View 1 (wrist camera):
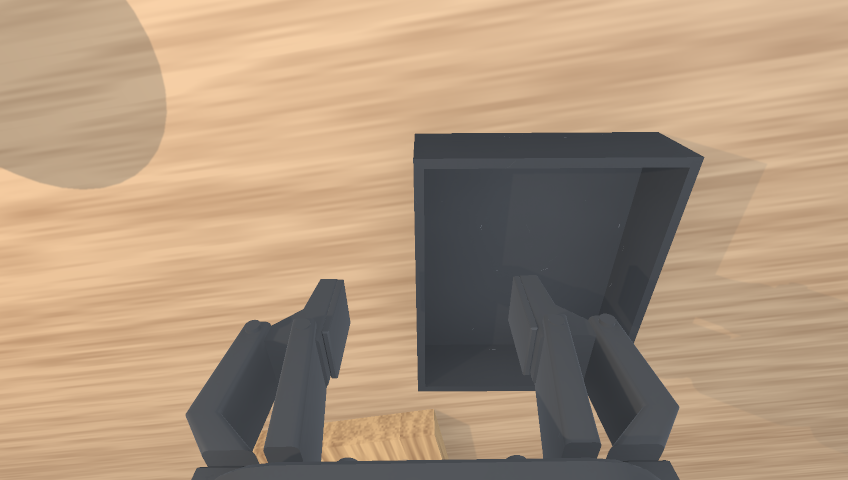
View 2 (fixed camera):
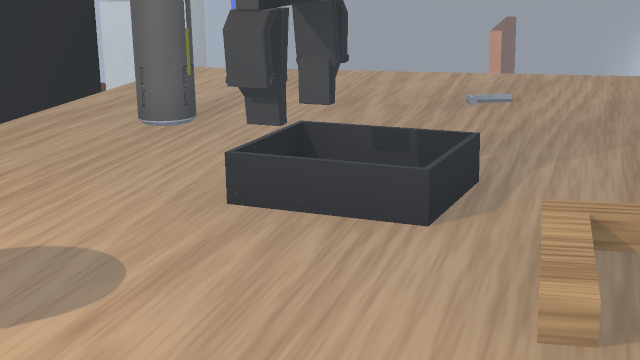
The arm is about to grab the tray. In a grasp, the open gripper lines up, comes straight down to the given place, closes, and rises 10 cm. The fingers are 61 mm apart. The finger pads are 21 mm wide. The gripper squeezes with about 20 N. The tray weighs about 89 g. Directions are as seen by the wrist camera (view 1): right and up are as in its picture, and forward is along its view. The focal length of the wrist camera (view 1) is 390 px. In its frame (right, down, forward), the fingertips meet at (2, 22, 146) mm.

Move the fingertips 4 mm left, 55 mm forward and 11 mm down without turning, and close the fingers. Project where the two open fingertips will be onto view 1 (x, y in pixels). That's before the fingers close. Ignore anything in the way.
(360, 305) and (479, 303)

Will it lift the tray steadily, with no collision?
Yes

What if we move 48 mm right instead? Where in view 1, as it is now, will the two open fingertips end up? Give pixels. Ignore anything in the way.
(475, 301) and (638, 298)

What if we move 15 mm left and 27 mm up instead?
(306, 228) and (469, 225)

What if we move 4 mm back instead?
(345, 302) and (512, 299)
